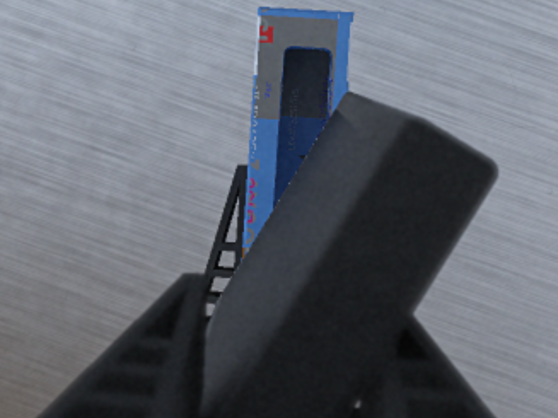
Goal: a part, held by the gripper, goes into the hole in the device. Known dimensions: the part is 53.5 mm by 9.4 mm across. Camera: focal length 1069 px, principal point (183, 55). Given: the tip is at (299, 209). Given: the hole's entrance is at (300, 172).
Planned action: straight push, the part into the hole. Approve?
No. Roll the part 27.6 degrees anticlockwise, as seen from its rear end. Shift the part 0.0068 m toward the top of the picture. Then slide it straight in.
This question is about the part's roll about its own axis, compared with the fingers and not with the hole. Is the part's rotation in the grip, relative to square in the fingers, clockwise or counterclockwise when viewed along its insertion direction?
Clockwise
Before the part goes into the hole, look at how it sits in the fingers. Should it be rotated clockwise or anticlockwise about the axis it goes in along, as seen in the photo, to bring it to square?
It should be rotated anticlockwise.
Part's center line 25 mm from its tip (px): (299, 227)
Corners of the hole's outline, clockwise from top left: (283, 45), (333, 48), (317, 300), (267, 295)
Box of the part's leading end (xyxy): [222, 98, 376, 320]
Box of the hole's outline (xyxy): [267, 45, 333, 300]
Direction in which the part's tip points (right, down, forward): [0.11, 0.02, 0.99]
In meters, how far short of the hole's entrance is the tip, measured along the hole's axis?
Can't tell exactly from nearly end-on: about 0.0060 to 0.0310 m. A side view would help.
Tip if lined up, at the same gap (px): (300, 177)
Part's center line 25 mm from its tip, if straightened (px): (299, 227)
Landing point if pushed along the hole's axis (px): (299, 203)
